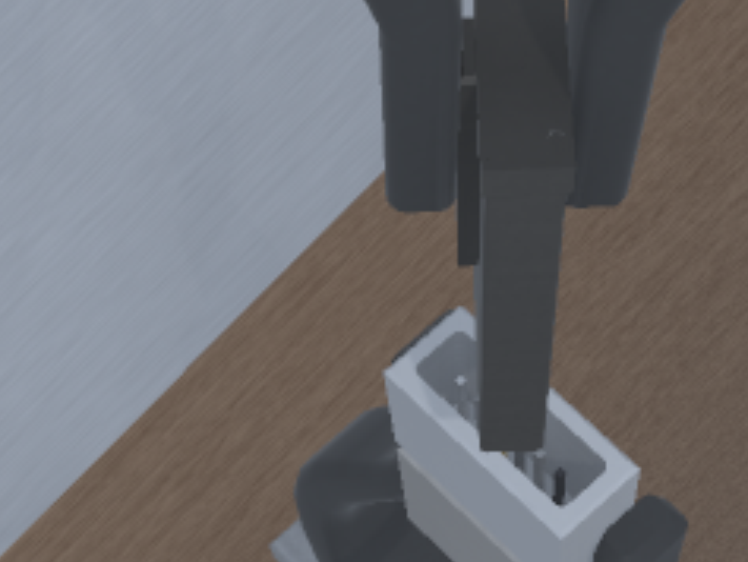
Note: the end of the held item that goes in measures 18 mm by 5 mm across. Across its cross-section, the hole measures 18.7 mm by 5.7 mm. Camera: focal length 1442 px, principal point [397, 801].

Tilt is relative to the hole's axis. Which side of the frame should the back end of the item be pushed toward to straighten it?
Left
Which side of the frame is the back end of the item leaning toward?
Right
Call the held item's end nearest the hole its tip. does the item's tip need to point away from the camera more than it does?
yes
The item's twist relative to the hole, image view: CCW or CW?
CW
